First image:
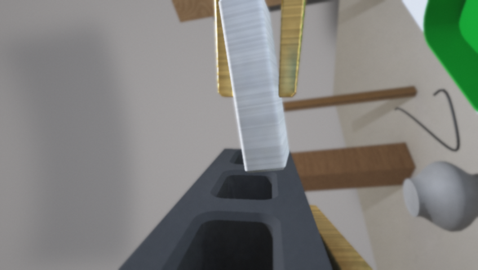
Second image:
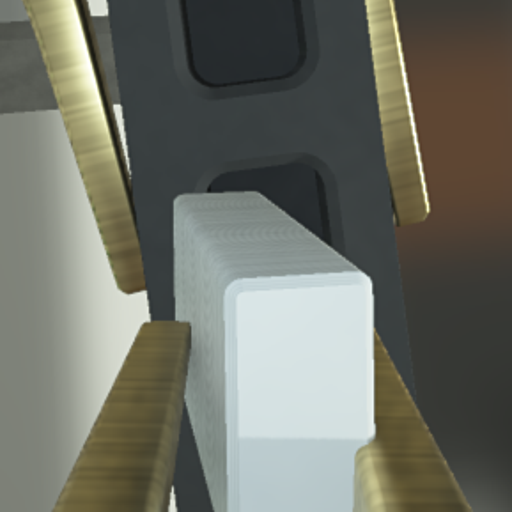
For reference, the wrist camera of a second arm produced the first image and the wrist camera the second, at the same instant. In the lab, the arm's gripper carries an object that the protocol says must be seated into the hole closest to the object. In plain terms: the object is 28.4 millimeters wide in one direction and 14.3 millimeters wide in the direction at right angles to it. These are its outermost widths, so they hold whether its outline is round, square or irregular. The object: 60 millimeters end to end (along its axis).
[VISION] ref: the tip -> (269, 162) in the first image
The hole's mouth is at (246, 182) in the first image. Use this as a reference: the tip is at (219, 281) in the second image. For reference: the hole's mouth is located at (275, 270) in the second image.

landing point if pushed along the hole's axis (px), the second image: (220, 268)
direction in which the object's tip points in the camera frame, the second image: [-0.19, -0.02, 0.98]
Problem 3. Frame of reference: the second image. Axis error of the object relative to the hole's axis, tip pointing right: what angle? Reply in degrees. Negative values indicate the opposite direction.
-9
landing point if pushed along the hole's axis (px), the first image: (269, 184)
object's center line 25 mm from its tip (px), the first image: (260, 99)
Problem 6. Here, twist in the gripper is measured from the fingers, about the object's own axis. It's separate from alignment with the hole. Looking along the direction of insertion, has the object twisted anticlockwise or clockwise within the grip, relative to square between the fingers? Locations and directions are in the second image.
anticlockwise
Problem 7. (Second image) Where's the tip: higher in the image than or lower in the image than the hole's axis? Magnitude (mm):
0.4 mm higher
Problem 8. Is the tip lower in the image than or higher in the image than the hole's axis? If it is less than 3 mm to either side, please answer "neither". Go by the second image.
neither
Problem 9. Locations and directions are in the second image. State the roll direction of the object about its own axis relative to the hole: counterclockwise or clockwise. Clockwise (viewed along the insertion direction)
clockwise
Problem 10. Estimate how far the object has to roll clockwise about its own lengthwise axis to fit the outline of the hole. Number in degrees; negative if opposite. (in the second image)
-7
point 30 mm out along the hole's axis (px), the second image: (282, 322)
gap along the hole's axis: 8.8 mm
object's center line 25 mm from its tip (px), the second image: (244, 324)
